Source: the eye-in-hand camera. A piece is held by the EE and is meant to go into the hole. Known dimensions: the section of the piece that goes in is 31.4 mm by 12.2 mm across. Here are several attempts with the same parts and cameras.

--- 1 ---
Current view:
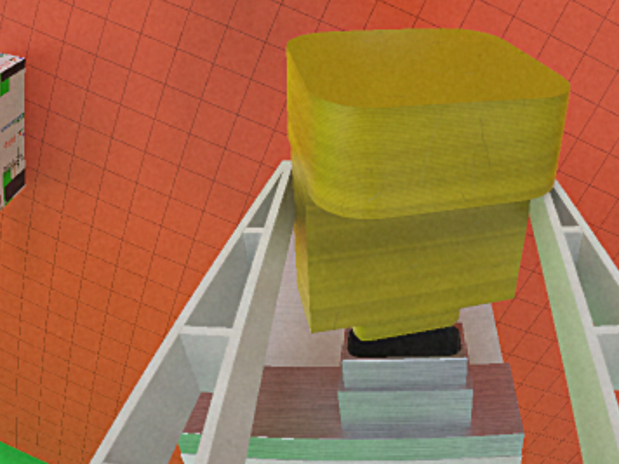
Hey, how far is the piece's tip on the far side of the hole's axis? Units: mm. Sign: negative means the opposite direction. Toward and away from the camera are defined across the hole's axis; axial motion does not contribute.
-2.1
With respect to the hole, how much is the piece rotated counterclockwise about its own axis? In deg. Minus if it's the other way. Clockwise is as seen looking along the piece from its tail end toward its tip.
17
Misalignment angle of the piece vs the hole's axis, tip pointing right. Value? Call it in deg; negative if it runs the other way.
-4
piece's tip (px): [403, 320]
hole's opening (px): [404, 340]

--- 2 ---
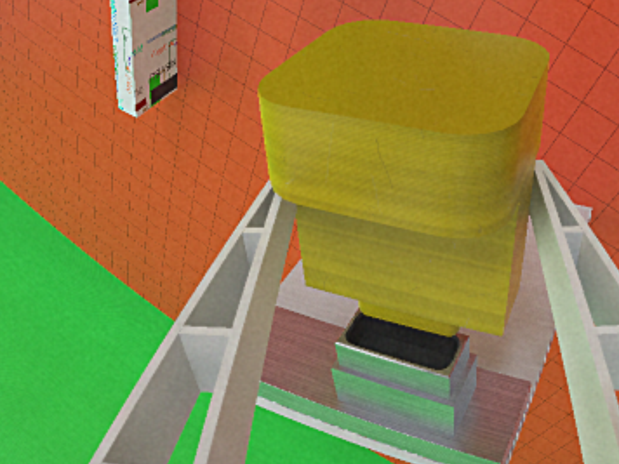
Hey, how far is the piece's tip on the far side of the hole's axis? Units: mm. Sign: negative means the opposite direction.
3.9
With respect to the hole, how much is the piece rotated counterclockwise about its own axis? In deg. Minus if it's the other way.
3
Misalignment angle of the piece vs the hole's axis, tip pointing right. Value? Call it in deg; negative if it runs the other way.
-3
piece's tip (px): [412, 312]
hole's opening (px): [402, 339]

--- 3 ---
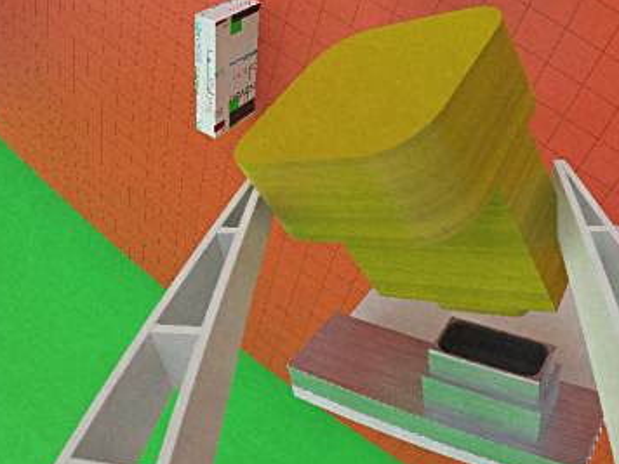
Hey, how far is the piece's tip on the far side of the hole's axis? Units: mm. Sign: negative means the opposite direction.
1.9
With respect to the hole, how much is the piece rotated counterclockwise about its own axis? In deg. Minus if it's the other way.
-2
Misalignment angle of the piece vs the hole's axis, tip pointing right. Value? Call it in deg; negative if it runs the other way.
21
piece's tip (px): [486, 298]
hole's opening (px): [493, 348]

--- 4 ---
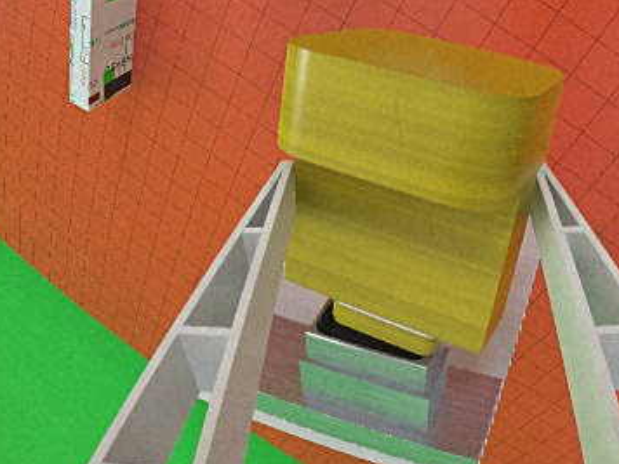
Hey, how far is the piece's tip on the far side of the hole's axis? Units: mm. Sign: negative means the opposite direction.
-2.4
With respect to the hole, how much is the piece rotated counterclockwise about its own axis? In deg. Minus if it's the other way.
-6
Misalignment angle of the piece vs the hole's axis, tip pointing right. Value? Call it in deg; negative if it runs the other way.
-7
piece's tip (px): [387, 329]
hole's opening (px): [375, 329]

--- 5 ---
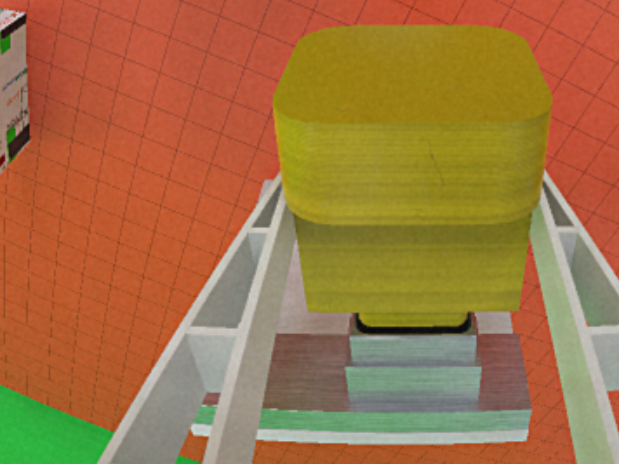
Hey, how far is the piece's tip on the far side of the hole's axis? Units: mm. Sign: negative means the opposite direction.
0.0
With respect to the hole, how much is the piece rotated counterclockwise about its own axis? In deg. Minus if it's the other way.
0
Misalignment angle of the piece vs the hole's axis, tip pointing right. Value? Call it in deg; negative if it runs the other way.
0
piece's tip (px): [413, 312]
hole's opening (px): [413, 316]

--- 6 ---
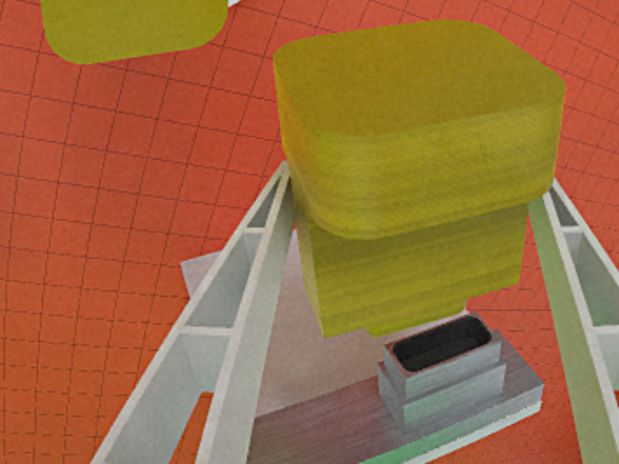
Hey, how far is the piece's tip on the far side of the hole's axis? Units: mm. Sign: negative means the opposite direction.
-14.1
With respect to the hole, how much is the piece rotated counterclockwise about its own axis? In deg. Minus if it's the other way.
-5
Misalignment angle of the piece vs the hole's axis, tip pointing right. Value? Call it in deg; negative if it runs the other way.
0
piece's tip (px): [412, 312]
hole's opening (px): [442, 343]

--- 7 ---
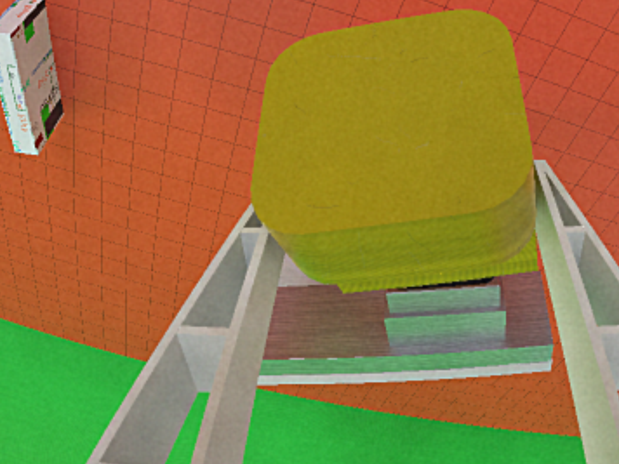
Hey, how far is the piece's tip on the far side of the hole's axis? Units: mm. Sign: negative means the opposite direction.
-5.2
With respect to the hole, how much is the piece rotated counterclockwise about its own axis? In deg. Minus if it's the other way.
-1
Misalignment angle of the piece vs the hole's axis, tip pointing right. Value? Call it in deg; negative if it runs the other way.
7
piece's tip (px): [442, 266]
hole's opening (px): [441, 269]

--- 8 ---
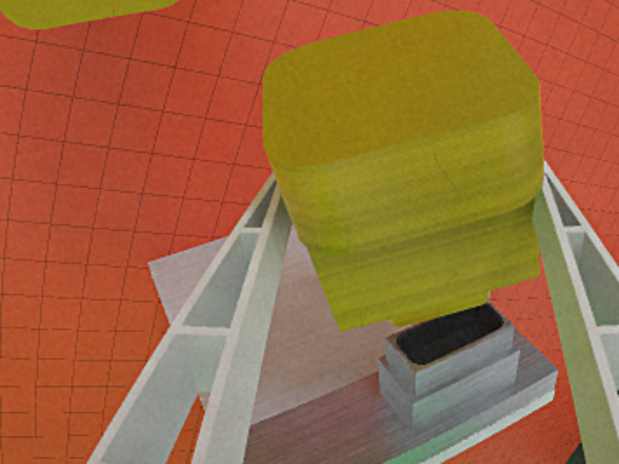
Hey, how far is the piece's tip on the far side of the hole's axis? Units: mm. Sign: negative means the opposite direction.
2.0
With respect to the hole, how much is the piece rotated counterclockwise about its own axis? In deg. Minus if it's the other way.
-20
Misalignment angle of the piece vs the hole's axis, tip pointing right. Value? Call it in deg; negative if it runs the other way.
9
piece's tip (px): [437, 301]
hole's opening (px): [451, 331]
